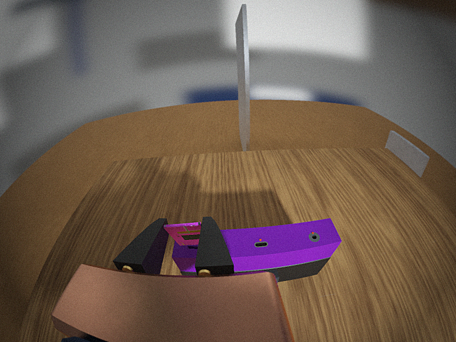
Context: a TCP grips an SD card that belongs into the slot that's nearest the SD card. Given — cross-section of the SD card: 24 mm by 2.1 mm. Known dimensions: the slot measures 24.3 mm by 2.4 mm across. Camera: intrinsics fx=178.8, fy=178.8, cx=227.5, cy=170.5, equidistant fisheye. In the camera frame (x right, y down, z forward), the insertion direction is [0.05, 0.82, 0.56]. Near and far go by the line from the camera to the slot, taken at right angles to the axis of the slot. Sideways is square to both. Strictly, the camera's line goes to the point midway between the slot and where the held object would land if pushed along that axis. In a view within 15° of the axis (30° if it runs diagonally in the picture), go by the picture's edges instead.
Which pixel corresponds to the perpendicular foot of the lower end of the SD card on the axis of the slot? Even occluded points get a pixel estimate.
(201,243)
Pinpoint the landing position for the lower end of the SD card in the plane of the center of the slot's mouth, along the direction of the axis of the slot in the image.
(196,247)
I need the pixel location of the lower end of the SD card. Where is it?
(194,243)
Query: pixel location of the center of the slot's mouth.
(202,247)
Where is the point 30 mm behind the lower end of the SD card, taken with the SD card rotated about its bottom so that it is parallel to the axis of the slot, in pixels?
(186,218)
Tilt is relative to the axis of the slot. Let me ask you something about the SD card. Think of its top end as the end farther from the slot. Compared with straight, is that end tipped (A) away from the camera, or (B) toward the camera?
B
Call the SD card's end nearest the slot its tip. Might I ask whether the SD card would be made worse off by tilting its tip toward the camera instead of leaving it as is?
No
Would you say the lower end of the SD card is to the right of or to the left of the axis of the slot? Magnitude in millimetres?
left, 4.9 mm
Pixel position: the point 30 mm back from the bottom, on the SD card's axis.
(182,226)
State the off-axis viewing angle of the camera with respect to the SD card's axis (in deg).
26.0°
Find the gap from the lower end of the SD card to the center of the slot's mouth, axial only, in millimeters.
5.9 mm
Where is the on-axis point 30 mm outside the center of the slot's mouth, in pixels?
(195,224)
